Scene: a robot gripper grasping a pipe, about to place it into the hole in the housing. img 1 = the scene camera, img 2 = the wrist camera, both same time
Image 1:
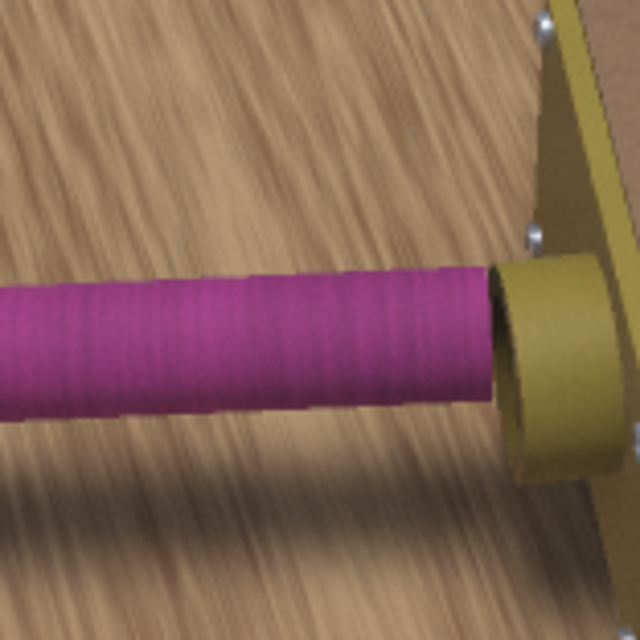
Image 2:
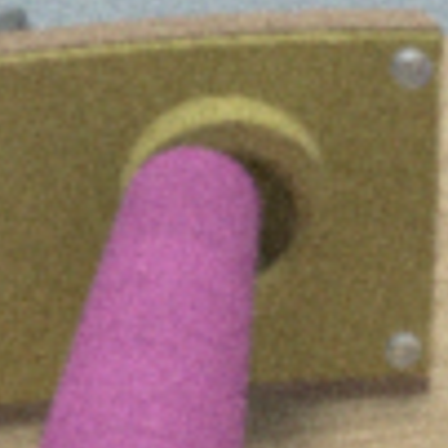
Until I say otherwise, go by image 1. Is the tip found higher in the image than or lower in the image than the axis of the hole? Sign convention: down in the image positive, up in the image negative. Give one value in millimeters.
-6.7
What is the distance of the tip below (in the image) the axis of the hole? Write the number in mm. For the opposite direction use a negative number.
-6.7
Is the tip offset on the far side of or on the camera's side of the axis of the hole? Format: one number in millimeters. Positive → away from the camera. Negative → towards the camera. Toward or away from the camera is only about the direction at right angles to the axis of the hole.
+1.0
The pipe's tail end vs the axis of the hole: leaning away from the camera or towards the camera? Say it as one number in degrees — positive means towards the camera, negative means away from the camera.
-5
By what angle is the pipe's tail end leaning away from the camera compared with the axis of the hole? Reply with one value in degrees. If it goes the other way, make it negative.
+5
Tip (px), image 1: (488, 333)
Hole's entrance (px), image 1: (505, 374)
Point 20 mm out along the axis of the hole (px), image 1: (378, 389)
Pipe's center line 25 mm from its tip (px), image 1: (328, 340)
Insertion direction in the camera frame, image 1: [0.99, -0.11, 0.09]
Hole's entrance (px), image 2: (229, 223)
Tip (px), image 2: (191, 211)
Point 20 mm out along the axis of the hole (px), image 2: (238, 270)
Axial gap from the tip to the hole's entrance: 1.8 mm
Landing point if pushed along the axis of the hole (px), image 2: (191, 207)
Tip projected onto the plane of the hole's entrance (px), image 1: (499, 332)
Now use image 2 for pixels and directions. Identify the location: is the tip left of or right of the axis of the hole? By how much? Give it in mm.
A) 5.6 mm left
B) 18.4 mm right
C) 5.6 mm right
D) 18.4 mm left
A
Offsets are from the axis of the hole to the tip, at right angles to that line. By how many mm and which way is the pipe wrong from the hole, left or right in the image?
5.6 mm left
